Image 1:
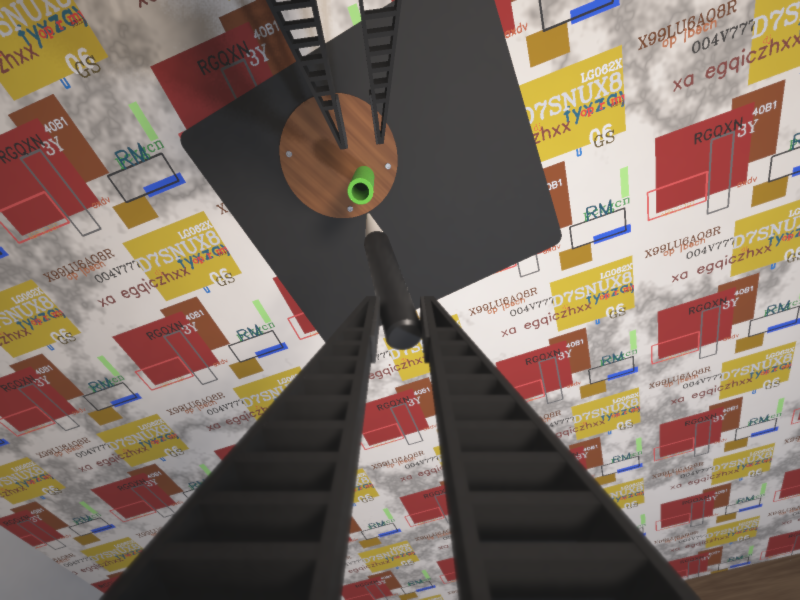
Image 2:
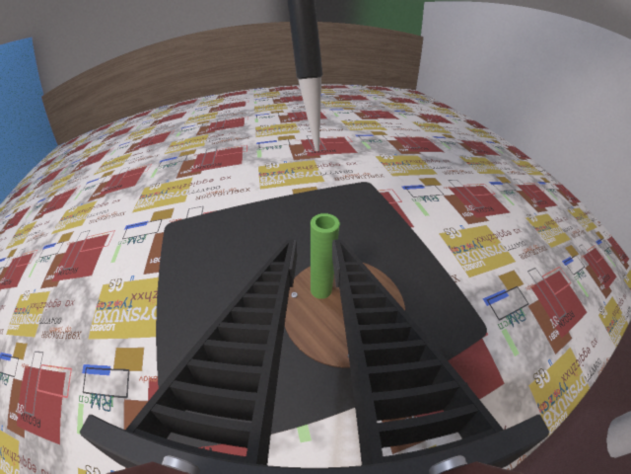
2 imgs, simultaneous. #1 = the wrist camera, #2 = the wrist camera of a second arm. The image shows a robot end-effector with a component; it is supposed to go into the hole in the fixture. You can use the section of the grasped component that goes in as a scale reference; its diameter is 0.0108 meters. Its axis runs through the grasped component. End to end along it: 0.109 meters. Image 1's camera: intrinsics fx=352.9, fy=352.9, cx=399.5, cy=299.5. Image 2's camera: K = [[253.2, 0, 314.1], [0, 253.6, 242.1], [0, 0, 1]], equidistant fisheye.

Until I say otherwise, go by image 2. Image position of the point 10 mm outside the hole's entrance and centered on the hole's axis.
(325, 208)

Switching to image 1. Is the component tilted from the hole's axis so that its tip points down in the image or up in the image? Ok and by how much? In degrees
7 degrees up

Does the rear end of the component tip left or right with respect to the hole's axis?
right

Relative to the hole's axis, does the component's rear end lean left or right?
right

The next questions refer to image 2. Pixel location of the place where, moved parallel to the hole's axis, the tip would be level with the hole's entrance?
(315, 215)

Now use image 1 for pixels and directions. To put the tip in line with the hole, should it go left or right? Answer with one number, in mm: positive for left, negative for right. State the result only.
+6.1

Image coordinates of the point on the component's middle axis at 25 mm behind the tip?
(373, 232)

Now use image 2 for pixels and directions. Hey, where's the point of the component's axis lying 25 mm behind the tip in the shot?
(312, 101)

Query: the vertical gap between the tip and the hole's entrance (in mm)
42.9

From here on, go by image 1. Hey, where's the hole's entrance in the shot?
(360, 191)

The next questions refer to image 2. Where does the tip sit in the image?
(317, 150)

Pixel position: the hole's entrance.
(325, 222)

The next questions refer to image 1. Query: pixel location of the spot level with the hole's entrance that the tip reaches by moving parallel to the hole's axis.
(369, 200)

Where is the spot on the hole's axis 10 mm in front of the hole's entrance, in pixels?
(359, 194)

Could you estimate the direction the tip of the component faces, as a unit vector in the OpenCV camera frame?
[-0.18, -0.54, 0.82]

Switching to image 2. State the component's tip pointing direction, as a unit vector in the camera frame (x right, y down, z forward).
[0.10, 0.78, 0.61]

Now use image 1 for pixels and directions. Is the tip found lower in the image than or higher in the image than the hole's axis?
lower

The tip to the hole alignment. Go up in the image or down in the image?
up

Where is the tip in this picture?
(368, 215)
